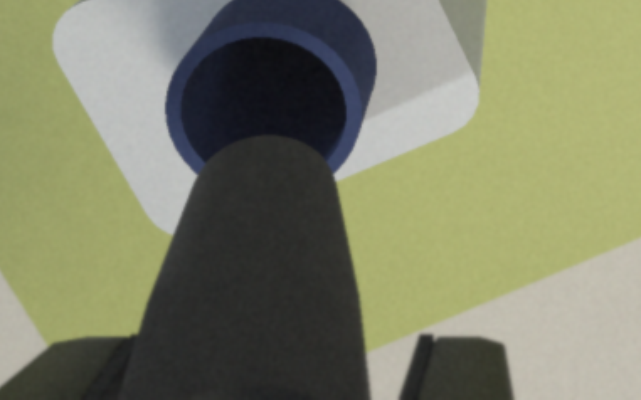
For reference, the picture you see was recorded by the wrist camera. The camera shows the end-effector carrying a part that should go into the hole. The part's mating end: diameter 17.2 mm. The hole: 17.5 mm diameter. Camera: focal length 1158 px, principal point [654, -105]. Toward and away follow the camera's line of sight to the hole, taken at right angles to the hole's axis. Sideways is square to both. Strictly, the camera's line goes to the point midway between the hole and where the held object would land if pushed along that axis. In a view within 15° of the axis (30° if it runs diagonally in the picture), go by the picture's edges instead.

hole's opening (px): [264, 112]
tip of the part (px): [264, 201]
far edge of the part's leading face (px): [236, 262]
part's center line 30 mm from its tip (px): [248, 386]
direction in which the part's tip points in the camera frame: [-0.27, -0.22, 0.94]
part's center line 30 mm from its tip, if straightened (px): [179, 396]
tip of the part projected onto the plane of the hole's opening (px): [287, 149]
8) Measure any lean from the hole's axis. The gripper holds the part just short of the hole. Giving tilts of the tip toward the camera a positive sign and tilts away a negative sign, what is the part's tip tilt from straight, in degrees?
-5°
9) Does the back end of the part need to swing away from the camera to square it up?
Yes
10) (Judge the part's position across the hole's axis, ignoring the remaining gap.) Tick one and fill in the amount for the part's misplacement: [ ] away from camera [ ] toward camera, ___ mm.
Away from camera, 2.9 mm
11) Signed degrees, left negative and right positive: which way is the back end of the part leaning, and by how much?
+8°
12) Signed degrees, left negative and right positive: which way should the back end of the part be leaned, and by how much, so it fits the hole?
-8°
